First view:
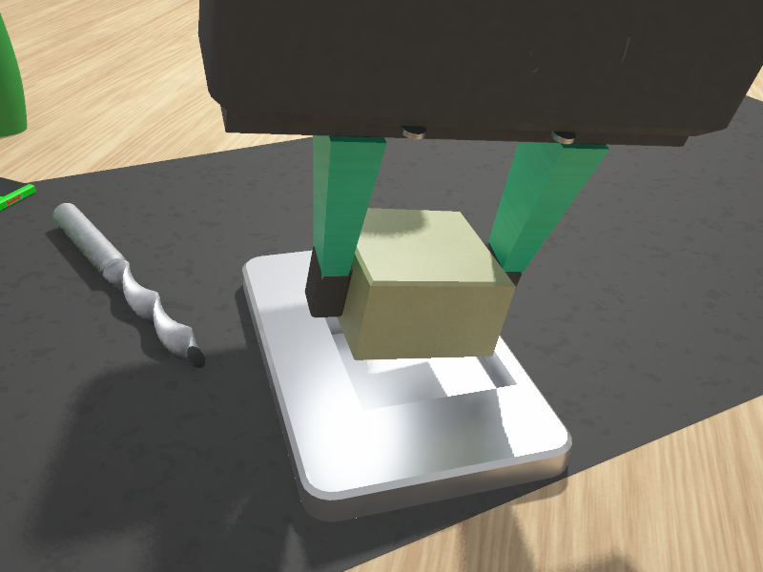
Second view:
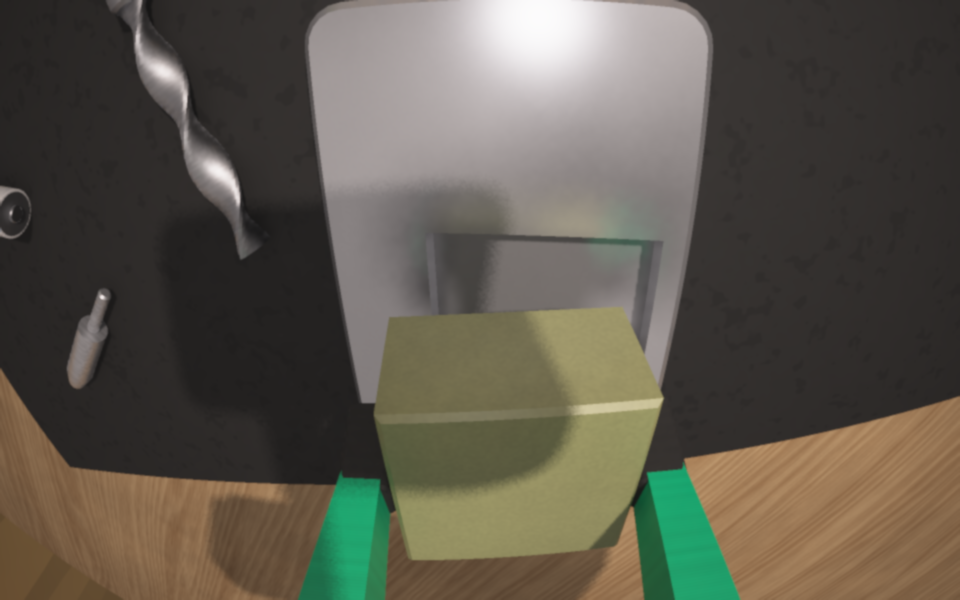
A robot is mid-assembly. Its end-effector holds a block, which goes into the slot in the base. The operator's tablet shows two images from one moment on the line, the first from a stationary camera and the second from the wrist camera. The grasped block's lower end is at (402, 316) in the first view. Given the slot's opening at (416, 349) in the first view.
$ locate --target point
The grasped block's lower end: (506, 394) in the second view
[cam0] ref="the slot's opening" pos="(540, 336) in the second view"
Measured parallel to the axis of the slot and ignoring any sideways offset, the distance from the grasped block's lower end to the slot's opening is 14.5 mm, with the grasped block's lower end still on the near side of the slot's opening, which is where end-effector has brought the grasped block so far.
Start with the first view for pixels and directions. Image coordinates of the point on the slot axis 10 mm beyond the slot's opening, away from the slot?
(418, 320)

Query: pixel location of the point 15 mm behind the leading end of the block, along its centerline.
(414, 270)

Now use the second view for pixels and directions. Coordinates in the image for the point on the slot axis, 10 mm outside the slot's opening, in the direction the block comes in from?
(539, 366)

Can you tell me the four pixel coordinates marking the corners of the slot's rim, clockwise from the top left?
(425, 232), (663, 240), (631, 418), (439, 409)

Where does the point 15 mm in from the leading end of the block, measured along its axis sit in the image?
(513, 457)

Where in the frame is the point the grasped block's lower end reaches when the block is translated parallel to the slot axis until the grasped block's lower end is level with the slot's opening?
(510, 348)

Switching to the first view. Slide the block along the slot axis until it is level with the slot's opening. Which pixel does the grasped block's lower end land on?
(400, 359)

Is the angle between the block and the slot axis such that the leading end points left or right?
left

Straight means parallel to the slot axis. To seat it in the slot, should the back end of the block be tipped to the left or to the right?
left

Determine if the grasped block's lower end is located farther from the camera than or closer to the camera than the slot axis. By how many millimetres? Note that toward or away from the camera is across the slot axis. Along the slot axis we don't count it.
5 mm closer

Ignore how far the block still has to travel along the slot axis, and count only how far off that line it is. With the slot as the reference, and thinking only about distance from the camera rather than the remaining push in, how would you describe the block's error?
Closer to the camera than the target

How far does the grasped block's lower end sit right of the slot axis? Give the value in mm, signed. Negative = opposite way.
-4

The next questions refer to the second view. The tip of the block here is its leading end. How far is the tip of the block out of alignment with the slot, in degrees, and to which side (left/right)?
9 degrees, left

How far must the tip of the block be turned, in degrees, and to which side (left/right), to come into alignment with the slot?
9 degrees, right

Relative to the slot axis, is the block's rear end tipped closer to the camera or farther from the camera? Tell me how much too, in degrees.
2 degrees farther
